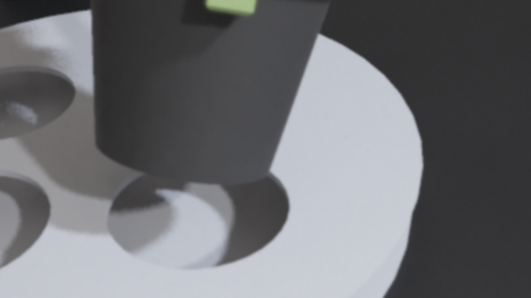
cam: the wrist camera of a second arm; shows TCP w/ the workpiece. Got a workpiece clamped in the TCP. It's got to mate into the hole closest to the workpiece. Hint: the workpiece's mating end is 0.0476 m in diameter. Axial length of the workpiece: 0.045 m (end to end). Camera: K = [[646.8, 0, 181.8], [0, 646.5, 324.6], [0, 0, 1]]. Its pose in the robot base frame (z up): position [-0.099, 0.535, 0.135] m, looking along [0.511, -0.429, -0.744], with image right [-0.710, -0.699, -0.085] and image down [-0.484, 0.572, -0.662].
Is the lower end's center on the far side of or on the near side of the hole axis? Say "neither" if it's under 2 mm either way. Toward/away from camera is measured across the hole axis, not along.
far side
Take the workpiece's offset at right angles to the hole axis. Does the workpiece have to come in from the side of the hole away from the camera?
Yes
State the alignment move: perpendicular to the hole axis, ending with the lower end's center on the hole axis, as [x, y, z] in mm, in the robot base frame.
[-4.1, 0.6, 0.0]
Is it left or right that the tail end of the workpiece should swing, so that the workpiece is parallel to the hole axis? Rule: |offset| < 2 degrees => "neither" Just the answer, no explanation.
left
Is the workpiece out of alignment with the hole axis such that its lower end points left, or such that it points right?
left
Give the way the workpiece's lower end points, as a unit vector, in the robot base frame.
[-0.04, 0.37, -0.93]
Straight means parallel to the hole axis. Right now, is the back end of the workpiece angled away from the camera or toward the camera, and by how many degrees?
Away from the camera, 17 degrees
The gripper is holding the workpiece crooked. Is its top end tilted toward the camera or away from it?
away
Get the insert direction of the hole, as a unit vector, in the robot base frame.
[0.00, 0.00, -1.00]
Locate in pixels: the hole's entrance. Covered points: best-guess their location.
(196, 205)
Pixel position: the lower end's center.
(183, 152)
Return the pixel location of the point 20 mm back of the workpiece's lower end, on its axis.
(195, 75)
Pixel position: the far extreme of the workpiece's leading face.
(176, 128)
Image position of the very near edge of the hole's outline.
(203, 268)
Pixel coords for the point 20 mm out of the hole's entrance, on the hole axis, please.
(191, 144)
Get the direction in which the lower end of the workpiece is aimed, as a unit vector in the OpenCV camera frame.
[-0.15, 0.84, 0.52]
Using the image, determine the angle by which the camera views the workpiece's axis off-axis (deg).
74
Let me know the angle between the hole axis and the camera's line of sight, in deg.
52
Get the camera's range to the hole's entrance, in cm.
18.7 cm
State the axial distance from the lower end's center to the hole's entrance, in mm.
15.6
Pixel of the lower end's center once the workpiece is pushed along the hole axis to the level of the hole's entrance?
(188, 199)
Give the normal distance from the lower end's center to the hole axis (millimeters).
4.2
